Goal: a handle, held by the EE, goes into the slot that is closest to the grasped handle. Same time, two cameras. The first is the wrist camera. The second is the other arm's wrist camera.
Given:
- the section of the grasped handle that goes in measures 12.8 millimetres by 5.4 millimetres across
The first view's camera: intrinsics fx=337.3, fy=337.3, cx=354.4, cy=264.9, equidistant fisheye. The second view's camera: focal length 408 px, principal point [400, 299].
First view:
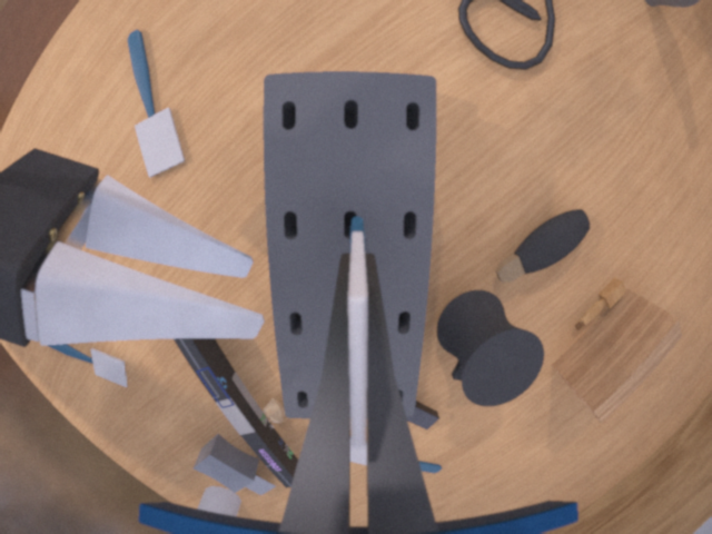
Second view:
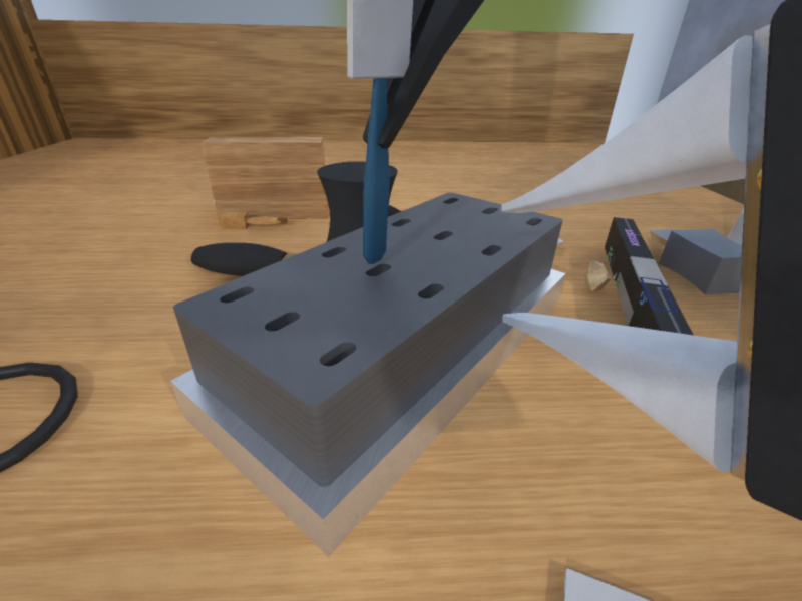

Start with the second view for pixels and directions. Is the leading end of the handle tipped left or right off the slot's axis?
Left
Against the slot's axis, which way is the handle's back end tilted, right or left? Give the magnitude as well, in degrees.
2.4 deg right
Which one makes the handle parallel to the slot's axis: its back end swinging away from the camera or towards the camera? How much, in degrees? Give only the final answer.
0.9 deg away
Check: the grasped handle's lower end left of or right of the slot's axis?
Left
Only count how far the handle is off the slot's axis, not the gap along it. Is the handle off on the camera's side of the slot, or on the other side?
the other side
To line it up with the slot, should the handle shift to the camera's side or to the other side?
the camera's side
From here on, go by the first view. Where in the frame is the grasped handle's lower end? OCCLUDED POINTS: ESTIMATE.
[357, 228]
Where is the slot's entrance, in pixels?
[350, 225]
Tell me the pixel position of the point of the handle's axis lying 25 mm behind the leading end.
[357, 242]
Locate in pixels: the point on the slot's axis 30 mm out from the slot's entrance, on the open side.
[352, 239]
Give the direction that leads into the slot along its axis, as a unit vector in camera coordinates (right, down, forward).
[-0.04, -0.30, 0.95]
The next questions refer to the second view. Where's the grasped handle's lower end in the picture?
[374, 261]
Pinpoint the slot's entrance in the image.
[378, 270]
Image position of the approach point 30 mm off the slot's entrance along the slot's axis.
[377, 204]
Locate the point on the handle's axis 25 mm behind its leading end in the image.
[376, 207]
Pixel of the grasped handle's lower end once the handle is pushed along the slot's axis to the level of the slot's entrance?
[374, 267]
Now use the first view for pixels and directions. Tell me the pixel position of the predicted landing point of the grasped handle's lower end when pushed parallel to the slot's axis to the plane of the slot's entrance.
[357, 227]
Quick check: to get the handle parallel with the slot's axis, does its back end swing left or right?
Right
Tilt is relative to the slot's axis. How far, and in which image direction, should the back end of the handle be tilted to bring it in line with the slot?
2.4° to the right
